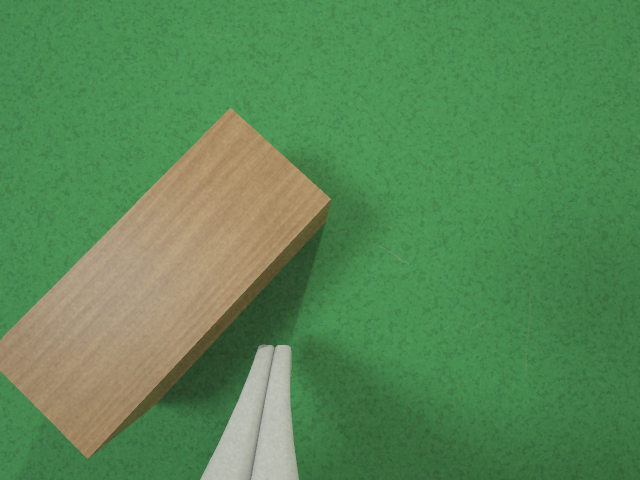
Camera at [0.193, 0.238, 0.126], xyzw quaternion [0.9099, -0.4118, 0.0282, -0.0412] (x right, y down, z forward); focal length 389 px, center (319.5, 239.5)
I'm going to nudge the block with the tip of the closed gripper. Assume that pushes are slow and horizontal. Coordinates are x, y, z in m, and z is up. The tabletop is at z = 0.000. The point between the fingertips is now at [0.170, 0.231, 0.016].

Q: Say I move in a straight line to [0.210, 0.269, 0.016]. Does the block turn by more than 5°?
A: Yes.
